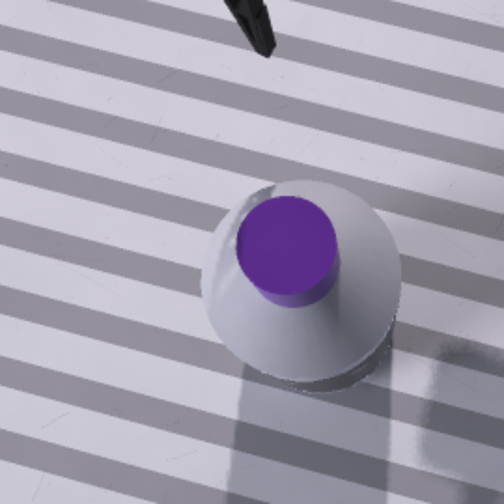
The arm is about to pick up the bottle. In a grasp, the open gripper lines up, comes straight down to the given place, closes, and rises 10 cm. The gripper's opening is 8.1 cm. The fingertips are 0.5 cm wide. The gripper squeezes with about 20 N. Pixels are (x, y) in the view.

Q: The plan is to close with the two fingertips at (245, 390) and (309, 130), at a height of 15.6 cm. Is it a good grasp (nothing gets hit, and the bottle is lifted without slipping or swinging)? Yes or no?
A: Yes
